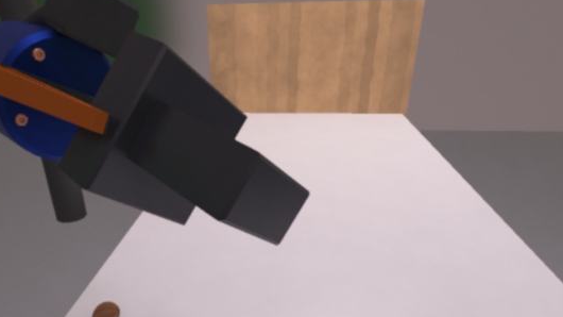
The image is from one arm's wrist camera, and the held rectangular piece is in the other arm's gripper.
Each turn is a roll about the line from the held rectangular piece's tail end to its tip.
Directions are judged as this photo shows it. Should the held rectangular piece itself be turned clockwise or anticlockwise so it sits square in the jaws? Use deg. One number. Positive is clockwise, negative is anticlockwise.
-10
